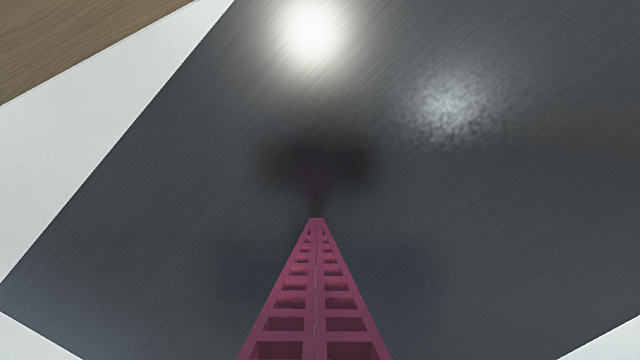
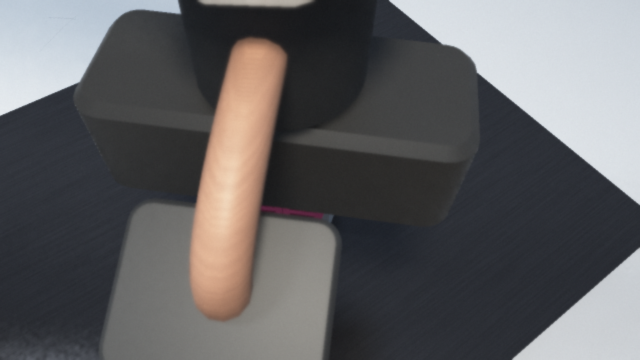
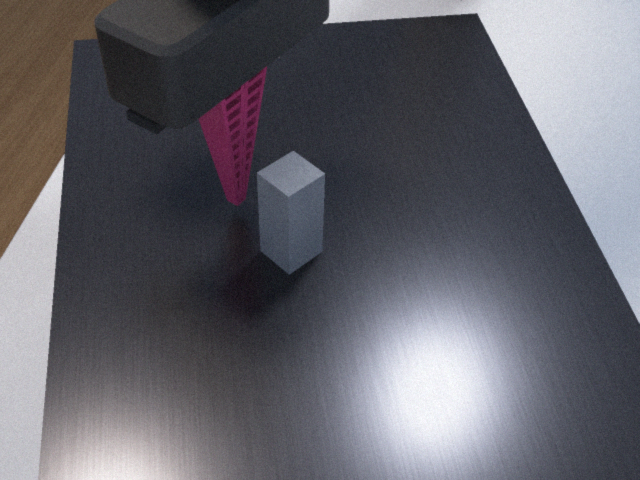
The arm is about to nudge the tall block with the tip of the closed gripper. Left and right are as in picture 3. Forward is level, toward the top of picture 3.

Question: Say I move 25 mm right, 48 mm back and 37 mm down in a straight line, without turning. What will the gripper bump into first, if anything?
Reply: The table
